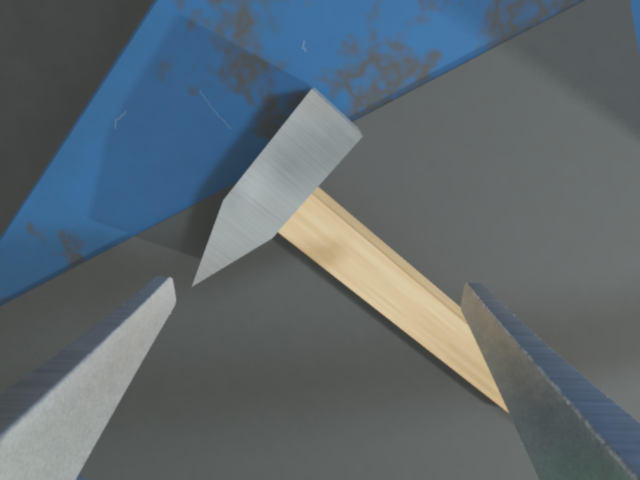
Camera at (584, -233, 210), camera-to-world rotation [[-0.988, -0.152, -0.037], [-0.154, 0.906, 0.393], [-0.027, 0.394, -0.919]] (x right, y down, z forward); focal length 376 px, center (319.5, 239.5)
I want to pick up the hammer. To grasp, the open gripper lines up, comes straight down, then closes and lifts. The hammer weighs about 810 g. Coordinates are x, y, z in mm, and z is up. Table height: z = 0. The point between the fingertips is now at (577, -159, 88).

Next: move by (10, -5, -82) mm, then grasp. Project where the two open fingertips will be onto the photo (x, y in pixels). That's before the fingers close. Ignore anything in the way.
(211, 205) and (401, 208)

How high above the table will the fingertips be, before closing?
6 mm

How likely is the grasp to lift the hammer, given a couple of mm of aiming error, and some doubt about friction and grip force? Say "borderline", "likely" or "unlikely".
borderline
